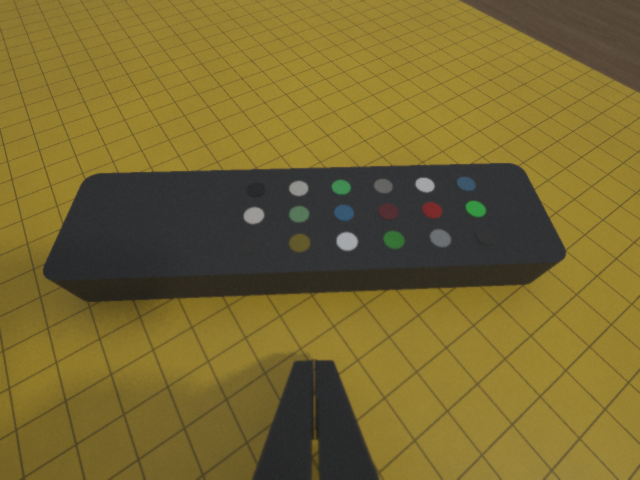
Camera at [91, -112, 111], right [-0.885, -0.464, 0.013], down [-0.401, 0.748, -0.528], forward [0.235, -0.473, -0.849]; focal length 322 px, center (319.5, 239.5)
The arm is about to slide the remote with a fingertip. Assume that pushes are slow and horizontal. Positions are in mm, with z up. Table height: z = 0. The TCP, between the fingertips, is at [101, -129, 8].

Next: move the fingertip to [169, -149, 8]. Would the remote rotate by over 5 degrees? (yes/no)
yes

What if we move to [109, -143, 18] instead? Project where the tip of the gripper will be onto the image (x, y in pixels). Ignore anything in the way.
[312, 299]
